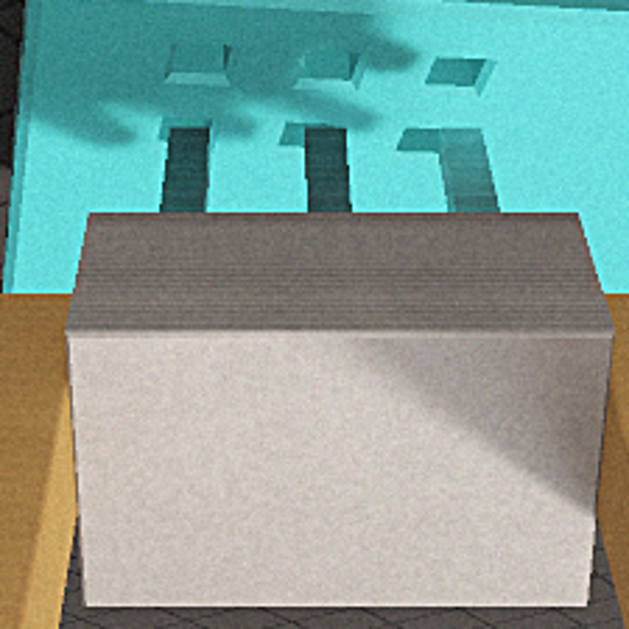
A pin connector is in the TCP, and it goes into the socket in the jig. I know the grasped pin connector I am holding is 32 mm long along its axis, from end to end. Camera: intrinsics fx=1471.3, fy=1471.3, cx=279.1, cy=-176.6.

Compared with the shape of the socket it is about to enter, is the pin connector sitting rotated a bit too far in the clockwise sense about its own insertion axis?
No
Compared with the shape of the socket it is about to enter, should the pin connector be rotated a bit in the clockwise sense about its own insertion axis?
Yes
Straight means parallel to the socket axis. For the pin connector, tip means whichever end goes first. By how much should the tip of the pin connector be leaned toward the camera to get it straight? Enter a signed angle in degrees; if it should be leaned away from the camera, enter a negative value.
25°
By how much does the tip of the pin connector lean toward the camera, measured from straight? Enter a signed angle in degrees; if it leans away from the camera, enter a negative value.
-25°
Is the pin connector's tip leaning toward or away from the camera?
It's leaning away from the camera.
